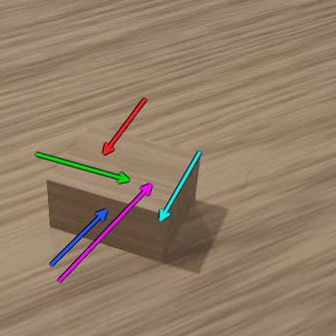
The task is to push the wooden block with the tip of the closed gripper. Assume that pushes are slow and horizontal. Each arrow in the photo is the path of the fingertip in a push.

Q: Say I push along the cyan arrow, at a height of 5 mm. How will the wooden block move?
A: It slides, and turns clockwise by about 55° (seen from above).
